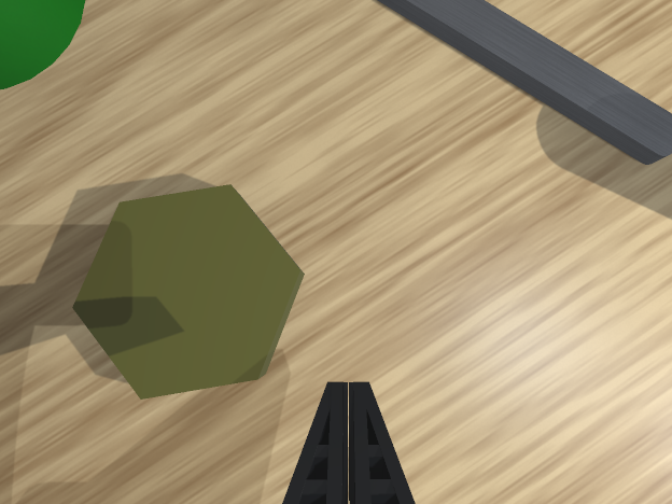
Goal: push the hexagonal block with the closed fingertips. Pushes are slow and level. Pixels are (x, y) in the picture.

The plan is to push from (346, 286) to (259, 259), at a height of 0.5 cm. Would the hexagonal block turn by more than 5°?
Yes
